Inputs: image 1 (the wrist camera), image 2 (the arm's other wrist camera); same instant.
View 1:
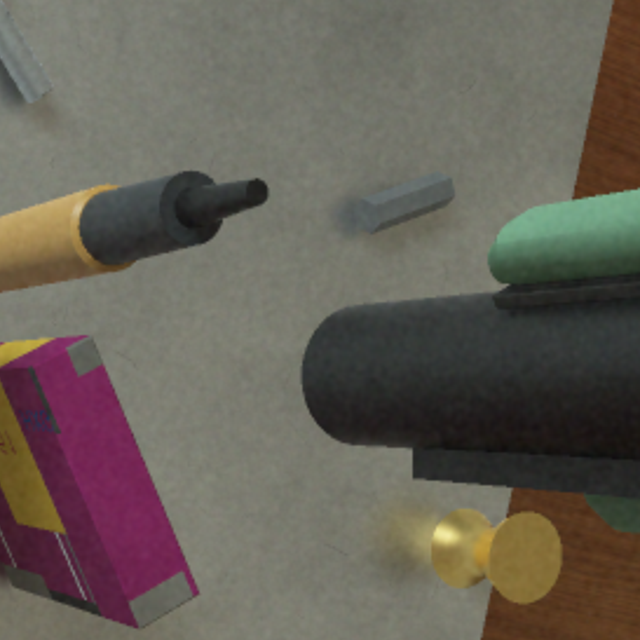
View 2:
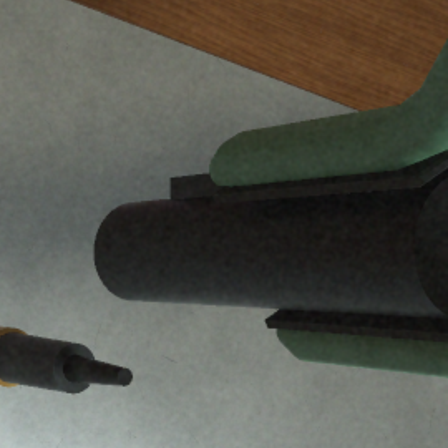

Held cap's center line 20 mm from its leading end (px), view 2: [272, 249]
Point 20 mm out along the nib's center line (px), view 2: [249, 398]
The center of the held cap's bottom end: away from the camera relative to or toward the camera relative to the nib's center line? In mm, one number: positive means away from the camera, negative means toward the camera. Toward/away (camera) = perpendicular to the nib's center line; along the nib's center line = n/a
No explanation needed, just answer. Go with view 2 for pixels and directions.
-6.6
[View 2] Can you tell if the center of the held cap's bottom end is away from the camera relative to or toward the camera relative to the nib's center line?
Toward
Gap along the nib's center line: 7.3 mm
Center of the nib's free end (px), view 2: [124, 377]
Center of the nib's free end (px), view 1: [257, 192]
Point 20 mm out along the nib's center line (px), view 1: [420, 151]
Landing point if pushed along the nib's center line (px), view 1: [303, 376]
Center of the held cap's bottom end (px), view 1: [358, 375]
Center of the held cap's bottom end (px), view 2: [133, 251]
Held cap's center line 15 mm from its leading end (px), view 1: [496, 372]
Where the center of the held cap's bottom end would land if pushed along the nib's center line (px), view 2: [93, 252]
